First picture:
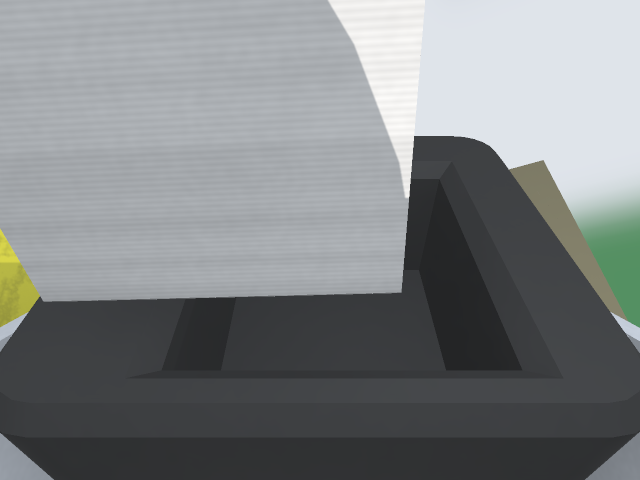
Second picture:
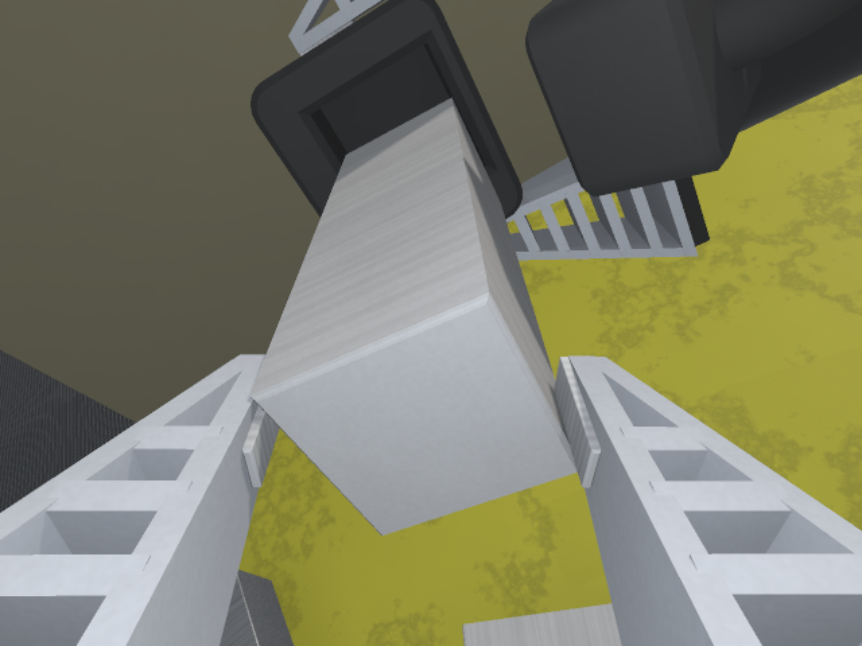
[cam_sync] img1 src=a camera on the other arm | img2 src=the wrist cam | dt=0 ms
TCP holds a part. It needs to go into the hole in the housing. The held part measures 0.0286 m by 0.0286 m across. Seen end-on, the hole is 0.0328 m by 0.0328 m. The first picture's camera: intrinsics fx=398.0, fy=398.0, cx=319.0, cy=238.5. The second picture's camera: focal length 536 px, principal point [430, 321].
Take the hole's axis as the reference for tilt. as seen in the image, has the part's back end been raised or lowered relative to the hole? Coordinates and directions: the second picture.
it's been lowered.

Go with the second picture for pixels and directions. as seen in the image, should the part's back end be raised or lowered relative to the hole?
it should be raised.

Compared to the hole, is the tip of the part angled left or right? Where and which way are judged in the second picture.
Right.

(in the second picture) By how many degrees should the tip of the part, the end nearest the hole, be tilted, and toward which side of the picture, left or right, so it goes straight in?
4° to the left

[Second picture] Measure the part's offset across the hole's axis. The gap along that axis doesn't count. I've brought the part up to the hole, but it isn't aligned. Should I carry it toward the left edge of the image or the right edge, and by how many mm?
The left edge, 5.6 mm

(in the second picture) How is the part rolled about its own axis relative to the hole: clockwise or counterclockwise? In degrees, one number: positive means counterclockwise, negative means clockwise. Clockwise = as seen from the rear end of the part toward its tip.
-1

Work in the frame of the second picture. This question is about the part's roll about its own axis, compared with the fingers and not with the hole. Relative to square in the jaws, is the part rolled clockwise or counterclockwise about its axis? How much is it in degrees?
counterclockwise, 28°

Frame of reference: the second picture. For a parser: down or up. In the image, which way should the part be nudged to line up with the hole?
up

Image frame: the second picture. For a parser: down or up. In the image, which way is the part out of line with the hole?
down
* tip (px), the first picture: [250, 213]
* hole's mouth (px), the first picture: [336, 237]
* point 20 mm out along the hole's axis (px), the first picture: [343, 60]
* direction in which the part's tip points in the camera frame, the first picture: [0.05, 0.83, 0.56]
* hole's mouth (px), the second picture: [401, 142]
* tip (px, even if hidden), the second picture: [425, 178]
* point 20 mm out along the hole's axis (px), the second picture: [404, 159]
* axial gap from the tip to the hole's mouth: 4.4 mm
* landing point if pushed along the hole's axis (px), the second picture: [424, 174]
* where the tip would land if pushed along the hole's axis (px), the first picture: [254, 243]

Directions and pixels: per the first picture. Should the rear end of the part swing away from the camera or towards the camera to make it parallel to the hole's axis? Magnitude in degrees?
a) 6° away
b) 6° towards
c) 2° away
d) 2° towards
b
